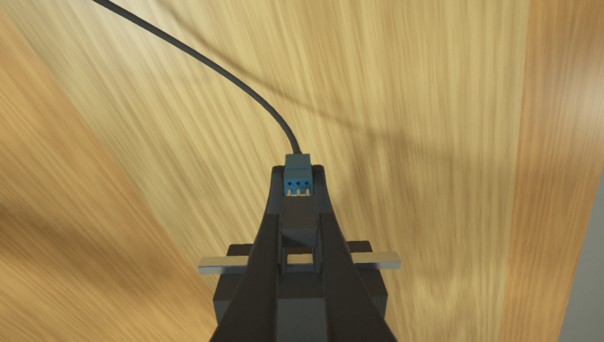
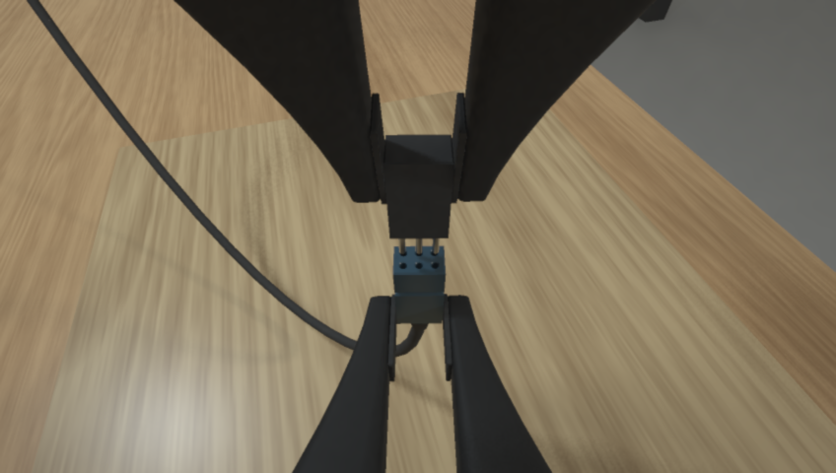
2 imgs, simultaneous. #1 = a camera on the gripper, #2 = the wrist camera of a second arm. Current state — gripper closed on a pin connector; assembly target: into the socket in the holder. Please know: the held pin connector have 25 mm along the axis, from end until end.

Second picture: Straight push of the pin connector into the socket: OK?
Yes. It's lined up and straight, so push it straight in.

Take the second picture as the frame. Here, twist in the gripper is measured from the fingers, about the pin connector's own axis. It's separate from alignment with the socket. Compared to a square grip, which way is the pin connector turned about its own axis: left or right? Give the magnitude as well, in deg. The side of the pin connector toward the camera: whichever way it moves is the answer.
0 degrees
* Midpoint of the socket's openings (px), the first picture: (298, 187)
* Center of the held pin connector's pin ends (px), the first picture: (298, 194)
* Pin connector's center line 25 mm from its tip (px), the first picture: (299, 237)
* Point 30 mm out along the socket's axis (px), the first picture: (299, 238)
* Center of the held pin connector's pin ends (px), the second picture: (418, 244)
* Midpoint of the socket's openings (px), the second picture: (419, 258)
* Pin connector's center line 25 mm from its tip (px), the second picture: (418, 150)
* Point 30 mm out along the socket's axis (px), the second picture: (418, 150)
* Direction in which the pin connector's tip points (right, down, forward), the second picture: [0.00, 0.65, 0.76]
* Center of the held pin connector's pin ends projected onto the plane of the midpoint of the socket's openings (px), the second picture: (419, 258)
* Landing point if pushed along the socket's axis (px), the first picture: (298, 187)
